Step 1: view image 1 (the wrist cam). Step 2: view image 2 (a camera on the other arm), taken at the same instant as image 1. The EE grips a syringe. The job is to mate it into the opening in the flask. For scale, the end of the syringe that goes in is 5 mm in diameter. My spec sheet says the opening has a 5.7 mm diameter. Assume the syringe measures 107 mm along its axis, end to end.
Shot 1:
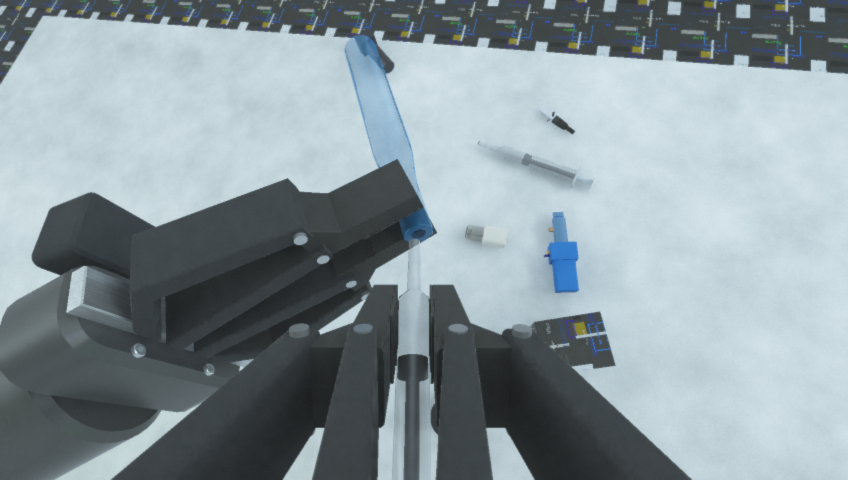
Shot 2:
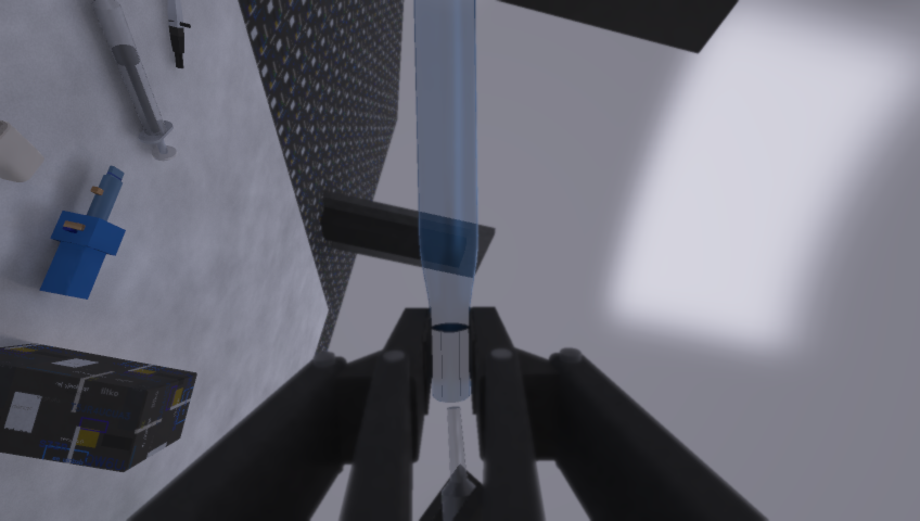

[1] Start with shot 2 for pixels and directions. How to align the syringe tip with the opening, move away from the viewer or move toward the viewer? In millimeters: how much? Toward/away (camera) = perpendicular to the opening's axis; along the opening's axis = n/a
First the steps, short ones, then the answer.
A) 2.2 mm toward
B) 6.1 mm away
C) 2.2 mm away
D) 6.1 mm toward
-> Shot 2: tip at (453, 407), opening at (451, 395)
Shot 1: tip at (414, 241), opening at (418, 234)
Let g be the gap along the axis, d the offset away from shot 2's camera, and s the offset to the right in shot 2
s ≈ 0.7 mm
In shot 2 it looks 3.6 mm out along the axis: 0.92 g - 0.38 d = 3.6
In shot 1 it looks -2.3 mm across the axis (right is positive): 0.99 d - 0.12 s = -2.3
Solving: g = 3.0 mm, d = -2.2 mm
So: C
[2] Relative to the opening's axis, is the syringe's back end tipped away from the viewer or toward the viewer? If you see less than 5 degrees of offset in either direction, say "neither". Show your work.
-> Tip at (453, 407)
20 mm back along its center line: (458, 477)
If it were straight, that would be at (454, 470)
The difference has a component of 9.6 px toward the viewer
At about 1.91 px/mm, that's 9.6 / 1.91 = 5.0 mm
Its back end leans asin(5.0 / 20) = 14° that way, so its tip points away from the viewer
So: toward
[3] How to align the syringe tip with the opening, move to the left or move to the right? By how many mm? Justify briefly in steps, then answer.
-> Tip at (453, 407), opening at (451, 395)
Gap along the axis ≈ 3.0 mm
Pushed straight in, it lands at (453, 398)
Its miss has a component of 2.2 px to the right
Scale that way ≈ 3.24 px/mm
Offset = 2.2 / 3.24 = 0.7 mm
So: 0.7 mm left
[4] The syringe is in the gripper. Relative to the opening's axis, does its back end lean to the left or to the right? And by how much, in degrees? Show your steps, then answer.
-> Tip at (453, 407)
20 mm back along its center line: (458, 477)
If it were straight, that would be at (454, 470)
The difference has a component of 3.7 px to the right
At about 3.28 px/mm, that's 3.7 / 3.28 = 1.1 mm
Its back end leans asin(1.1 / 20) = 3° that way, so its tip points to the left
So: 3 degrees right
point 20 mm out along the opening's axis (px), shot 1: (432, 278)
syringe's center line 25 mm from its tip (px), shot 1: (413, 302)
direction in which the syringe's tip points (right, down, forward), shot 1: [0.00, -0.83, 0.55]
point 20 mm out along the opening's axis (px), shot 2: (452, 457)
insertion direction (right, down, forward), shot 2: [-0.01, -1.00, -0.08]
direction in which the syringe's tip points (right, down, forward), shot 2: [-0.08, -0.98, 0.17]
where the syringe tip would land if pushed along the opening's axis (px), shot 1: (412, 235)
